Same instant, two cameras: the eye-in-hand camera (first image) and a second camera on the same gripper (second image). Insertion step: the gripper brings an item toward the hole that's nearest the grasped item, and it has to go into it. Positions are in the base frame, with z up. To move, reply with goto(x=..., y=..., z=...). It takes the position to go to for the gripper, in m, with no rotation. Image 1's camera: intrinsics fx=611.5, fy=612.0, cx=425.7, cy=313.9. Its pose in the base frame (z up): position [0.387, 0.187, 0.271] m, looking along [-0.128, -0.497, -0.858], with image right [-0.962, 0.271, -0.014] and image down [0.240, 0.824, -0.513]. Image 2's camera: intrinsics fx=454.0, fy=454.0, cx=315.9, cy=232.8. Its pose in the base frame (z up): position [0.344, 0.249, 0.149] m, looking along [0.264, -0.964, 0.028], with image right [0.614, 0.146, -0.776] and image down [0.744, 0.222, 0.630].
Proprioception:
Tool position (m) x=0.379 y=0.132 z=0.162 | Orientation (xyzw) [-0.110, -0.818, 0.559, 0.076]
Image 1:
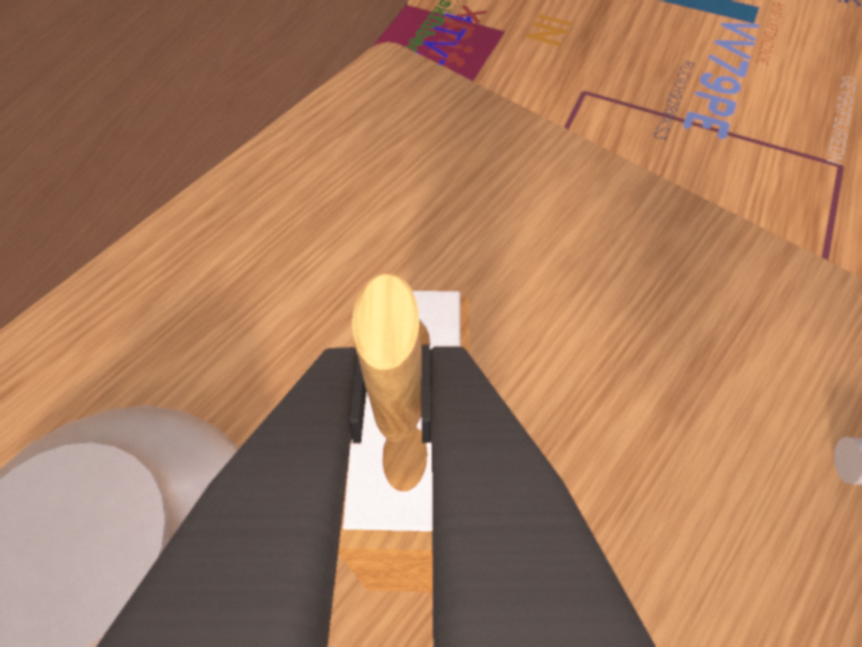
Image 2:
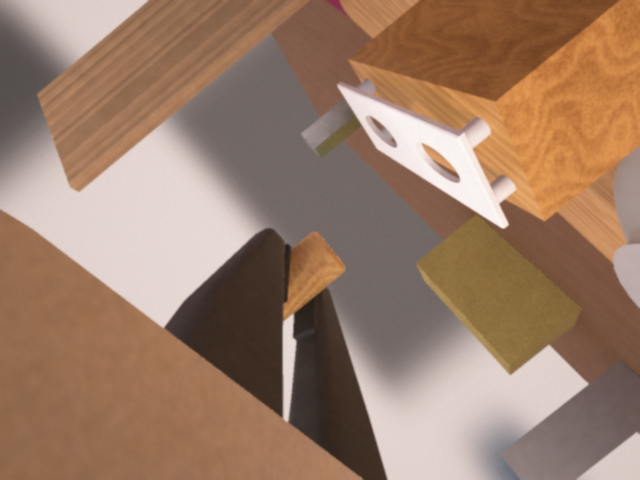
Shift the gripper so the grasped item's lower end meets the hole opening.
goto(x=0.379, y=0.132, z=0.127)
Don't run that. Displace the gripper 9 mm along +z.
goto(x=0.379, y=0.132, z=0.171)
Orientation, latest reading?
[-0.110, -0.818, 0.559, 0.076]
